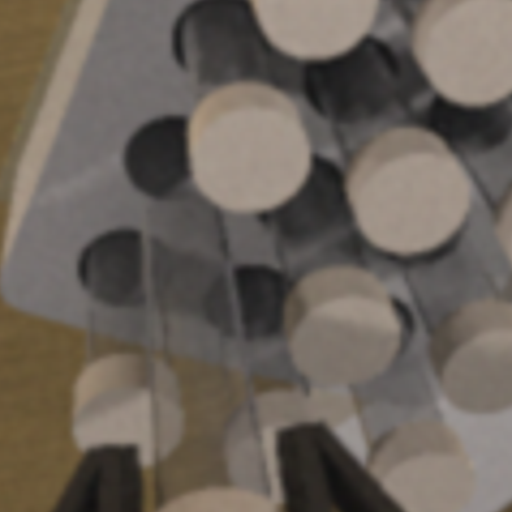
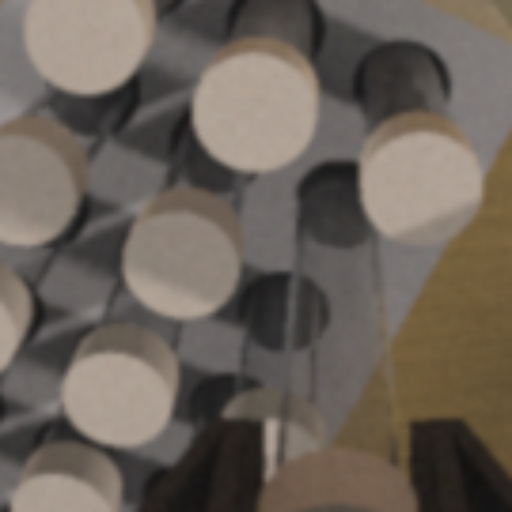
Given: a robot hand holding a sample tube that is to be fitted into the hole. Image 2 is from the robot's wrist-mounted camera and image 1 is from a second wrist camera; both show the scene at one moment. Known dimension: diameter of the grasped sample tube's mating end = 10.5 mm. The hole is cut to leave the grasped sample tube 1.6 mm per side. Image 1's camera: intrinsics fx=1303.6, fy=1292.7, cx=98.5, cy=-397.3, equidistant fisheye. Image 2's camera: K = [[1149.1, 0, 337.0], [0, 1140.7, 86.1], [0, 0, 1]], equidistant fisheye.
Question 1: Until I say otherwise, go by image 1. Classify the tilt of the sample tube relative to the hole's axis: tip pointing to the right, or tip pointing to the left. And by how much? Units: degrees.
0°
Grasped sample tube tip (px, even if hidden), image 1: (182, 222)
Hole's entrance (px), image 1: (172, 158)
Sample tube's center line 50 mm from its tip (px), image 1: (207, 447)
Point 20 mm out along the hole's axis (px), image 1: (179, 223)
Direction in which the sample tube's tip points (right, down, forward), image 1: [0.01, 0.00, 1.00]
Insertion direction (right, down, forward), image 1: [0.01, 0.00, 1.00]
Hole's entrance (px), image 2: (340, 204)
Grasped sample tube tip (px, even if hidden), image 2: (337, 215)
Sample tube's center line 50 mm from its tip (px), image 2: (337, 419)
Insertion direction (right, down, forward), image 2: [0.00, -0.27, 0.96]
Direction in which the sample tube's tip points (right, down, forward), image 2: [0.00, -0.27, 0.96]
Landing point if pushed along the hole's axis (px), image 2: (337, 180)
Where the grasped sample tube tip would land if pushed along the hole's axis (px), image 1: (178, 180)

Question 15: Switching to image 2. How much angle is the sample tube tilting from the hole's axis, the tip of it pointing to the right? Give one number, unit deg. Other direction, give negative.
0
